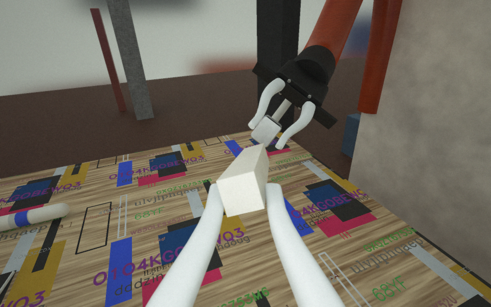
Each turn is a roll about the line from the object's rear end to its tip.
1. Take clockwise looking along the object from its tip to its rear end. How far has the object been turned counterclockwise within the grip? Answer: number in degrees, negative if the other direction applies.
-16
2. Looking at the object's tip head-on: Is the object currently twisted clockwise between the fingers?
yes
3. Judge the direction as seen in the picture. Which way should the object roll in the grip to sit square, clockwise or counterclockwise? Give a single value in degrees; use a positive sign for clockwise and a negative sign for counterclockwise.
16
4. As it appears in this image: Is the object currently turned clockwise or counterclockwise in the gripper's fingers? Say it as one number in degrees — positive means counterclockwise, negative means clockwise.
16
